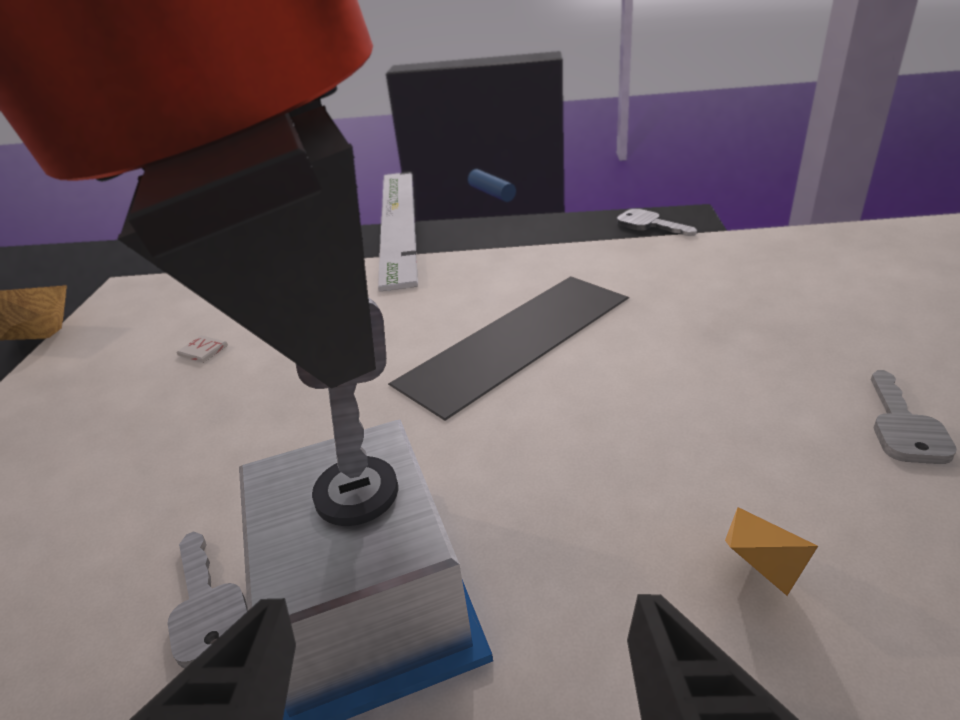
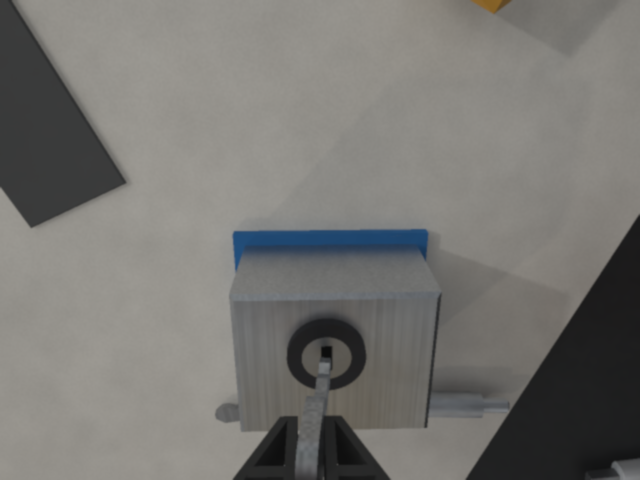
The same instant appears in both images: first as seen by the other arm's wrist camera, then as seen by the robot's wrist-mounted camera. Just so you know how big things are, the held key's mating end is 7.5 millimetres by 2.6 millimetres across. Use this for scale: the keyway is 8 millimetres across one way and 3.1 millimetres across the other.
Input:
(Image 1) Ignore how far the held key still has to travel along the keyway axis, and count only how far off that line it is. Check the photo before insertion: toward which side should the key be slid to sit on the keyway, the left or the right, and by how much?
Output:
The left, 0.7 mm
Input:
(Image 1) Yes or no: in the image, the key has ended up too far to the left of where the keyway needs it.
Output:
No
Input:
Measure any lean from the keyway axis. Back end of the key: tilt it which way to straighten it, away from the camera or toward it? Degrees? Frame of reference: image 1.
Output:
Toward the camera, 6°
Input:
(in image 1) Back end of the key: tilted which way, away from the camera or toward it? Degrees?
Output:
Away from the camera, 6°
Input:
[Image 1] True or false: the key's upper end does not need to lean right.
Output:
true
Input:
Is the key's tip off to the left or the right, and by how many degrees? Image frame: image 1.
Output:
The left, 7°
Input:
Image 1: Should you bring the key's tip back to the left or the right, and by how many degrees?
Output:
The right, 7°
